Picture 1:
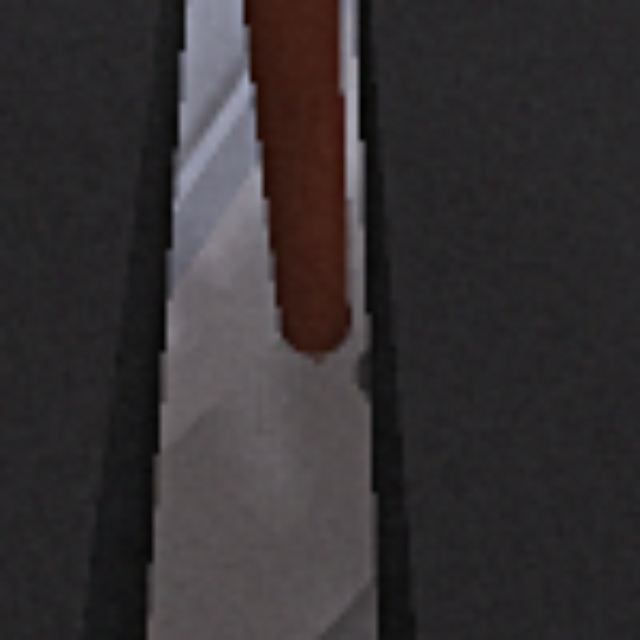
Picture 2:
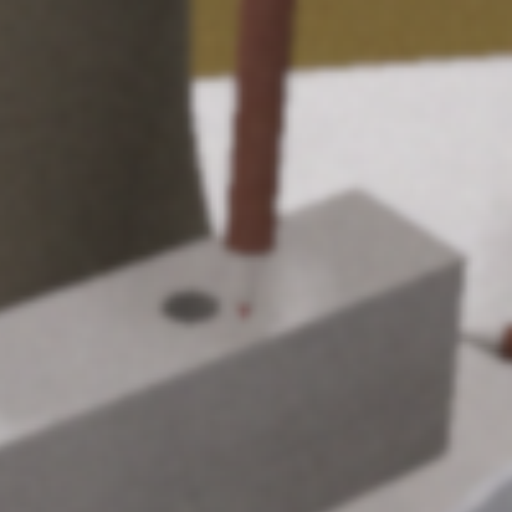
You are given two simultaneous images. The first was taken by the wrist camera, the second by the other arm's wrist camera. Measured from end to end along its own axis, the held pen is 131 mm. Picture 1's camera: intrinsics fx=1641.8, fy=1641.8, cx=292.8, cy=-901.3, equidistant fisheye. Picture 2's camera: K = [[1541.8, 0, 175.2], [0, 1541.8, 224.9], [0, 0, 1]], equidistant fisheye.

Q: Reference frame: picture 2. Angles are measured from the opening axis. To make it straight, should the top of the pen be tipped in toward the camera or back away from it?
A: It should be tipped 8 degrees in toward the camera.
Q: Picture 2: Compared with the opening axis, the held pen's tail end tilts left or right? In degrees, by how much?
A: 4 degrees right
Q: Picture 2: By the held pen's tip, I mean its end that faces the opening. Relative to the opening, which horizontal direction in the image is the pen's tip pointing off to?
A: Left
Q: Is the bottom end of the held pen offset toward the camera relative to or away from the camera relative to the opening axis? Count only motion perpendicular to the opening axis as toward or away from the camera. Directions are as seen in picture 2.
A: Toward
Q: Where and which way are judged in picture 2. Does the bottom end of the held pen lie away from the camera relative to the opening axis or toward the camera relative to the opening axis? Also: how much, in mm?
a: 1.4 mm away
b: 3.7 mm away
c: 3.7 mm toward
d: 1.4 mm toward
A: c
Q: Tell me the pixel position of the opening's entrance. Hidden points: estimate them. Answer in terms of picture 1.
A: (394, 371)
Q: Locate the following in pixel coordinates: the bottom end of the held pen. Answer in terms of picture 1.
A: (317, 363)
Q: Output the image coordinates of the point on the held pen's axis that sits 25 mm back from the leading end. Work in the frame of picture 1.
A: (311, 273)
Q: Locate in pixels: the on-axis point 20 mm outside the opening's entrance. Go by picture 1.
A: (399, 277)
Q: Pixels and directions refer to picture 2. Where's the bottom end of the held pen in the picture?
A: (243, 319)
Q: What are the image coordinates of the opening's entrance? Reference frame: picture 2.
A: (190, 306)
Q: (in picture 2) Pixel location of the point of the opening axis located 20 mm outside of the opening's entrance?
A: (188, 183)
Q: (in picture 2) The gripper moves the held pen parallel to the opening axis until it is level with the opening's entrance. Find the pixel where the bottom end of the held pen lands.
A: (243, 321)
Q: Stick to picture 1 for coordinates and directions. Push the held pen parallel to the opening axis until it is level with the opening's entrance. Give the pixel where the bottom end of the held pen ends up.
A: (317, 364)
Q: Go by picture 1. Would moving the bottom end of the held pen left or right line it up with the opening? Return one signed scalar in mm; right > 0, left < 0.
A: 8.2
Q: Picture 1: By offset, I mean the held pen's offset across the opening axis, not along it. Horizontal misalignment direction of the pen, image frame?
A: left
